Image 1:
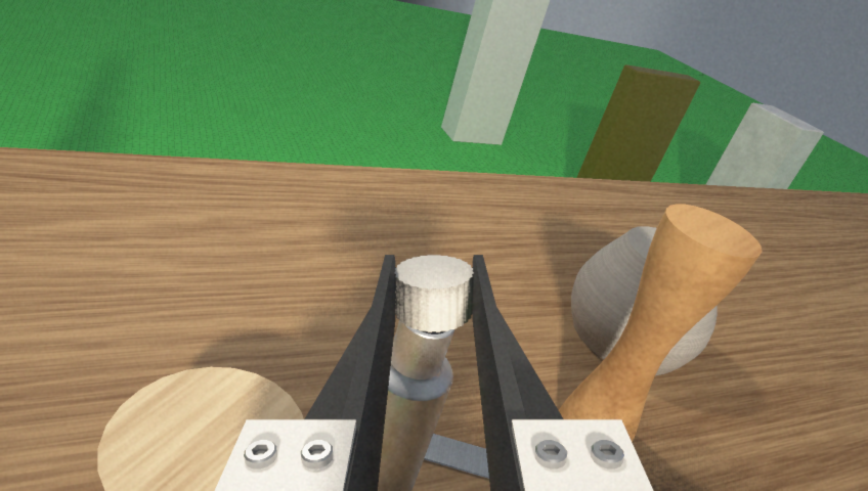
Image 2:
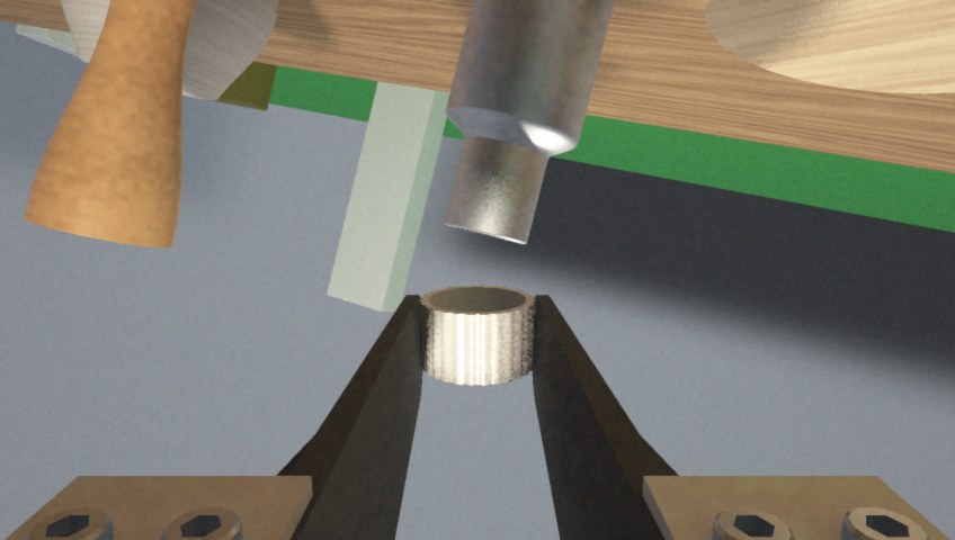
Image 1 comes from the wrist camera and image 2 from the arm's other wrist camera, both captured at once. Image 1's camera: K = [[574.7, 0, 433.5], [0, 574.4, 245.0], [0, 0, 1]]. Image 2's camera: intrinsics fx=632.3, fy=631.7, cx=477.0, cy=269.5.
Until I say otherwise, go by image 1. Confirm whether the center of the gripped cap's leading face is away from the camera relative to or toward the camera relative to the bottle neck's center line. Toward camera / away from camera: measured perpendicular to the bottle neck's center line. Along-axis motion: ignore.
toward
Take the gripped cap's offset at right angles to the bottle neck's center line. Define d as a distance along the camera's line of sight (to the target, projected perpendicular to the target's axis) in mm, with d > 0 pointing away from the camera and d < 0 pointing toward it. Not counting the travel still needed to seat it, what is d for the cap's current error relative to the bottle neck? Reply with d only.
-12.6
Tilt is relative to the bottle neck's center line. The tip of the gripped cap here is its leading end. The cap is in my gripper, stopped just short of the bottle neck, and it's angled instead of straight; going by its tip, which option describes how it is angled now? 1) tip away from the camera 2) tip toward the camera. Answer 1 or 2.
2
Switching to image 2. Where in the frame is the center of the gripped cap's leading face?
(477, 298)
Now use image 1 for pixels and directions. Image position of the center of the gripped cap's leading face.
(434, 311)
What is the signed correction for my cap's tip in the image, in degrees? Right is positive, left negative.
-16°
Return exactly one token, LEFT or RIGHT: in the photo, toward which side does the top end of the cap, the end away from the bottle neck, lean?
LEFT
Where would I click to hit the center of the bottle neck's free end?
(429, 318)
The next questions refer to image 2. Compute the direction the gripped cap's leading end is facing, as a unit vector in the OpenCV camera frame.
[0.00, -0.98, -0.21]
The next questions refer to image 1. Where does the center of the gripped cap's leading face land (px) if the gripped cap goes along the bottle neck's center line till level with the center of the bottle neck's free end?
(423, 343)
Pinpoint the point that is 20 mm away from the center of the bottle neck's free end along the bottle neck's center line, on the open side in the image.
(444, 271)
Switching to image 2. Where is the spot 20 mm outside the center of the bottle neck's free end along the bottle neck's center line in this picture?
(463, 321)
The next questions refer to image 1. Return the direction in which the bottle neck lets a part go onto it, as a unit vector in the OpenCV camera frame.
[-0.24, 0.82, 0.52]
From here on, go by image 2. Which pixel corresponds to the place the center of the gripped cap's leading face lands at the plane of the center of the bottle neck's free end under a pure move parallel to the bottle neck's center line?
(493, 235)
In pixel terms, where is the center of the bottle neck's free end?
(485, 234)
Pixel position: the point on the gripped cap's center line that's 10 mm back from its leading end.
(477, 345)
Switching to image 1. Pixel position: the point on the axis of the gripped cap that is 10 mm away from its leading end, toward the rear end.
(434, 282)
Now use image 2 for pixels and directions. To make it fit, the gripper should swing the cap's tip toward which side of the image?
Right
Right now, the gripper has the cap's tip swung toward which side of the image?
Left
